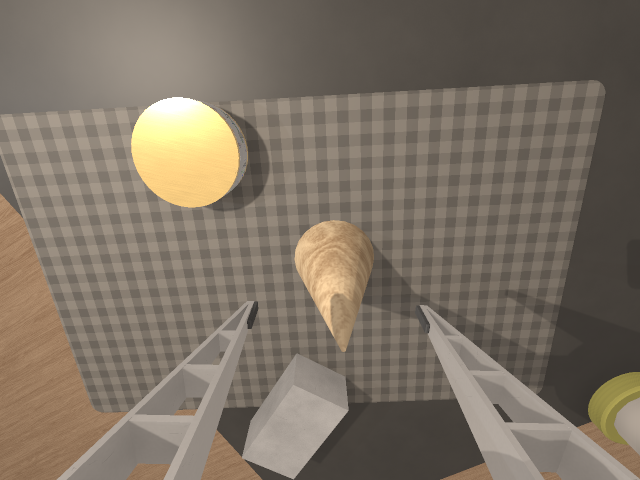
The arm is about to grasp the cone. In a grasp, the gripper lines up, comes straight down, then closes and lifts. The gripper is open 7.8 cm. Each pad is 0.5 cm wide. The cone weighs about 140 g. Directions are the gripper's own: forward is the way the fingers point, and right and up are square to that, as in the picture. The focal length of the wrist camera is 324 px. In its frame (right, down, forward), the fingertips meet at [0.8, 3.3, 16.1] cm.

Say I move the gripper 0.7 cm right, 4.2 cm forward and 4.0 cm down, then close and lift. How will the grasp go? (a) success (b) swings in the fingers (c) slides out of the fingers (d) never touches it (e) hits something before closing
a
